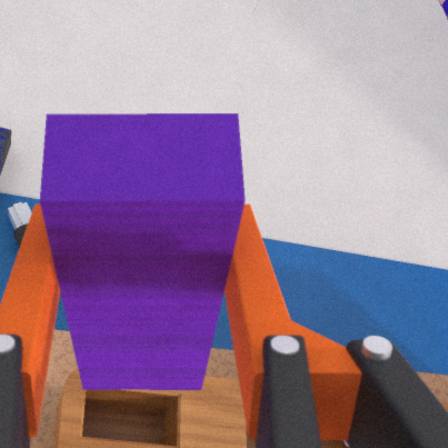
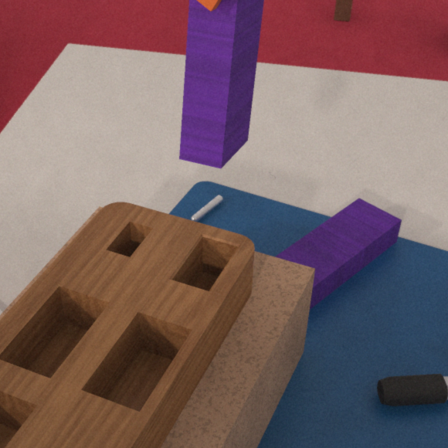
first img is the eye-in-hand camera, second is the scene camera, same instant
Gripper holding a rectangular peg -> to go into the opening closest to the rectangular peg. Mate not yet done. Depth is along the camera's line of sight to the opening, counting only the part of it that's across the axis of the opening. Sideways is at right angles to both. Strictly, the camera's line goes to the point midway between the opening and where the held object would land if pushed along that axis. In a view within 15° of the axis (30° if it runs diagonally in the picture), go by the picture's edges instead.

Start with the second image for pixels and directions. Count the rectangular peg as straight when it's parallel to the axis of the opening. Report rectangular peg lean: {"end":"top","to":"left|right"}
{"end":"top","to":"right"}

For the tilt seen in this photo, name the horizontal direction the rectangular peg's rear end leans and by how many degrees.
Right, 3.9°

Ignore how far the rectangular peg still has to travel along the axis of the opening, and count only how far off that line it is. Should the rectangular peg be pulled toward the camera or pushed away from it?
pulled

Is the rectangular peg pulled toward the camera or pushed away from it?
pushed

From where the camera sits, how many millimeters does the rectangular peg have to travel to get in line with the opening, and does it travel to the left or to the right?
3.4 mm, to the left

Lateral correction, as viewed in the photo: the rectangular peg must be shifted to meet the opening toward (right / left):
Left

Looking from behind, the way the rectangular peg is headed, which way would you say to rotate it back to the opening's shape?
Clockwise.

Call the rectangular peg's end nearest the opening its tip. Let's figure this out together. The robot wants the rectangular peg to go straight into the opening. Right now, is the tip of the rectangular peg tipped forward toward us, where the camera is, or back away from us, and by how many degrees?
Forward toward us, 9.9 degrees.

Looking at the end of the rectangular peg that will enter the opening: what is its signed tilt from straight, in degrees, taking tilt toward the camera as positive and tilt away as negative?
9.9°

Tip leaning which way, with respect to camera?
Toward the camera.
